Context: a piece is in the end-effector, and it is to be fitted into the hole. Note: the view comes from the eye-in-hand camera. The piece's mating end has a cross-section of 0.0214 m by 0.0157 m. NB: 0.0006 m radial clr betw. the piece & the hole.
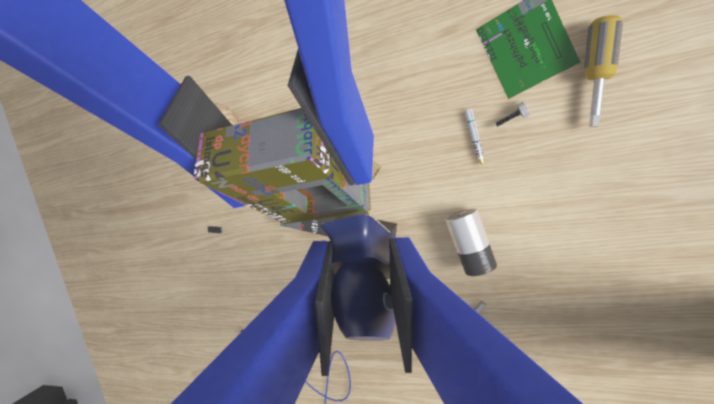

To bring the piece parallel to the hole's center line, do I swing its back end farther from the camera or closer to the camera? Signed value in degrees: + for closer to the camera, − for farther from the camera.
-5.6
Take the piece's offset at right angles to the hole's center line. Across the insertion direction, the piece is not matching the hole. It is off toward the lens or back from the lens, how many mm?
Back from the lens, 14.2 mm.
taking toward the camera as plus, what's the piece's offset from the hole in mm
-14.2 mm
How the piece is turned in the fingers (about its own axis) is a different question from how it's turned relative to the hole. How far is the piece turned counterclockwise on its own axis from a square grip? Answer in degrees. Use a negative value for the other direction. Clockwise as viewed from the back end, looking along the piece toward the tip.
+23.2
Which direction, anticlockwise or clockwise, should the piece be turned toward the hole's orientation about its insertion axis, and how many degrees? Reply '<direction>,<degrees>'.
clockwise,4.6
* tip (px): (360, 218)
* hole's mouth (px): (313, 201)
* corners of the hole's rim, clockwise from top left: (274, 194), (322, 185), (348, 207), (307, 213)
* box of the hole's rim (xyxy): [274, 185, 348, 213]
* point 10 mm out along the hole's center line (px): (313, 228)
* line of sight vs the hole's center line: 69.7°
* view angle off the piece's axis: 67.2°
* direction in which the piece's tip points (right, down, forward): [-0.07, -0.90, 0.43]
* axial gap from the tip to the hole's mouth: 2.1 mm
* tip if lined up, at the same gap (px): (313, 206)
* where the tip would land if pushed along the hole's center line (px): (360, 213)
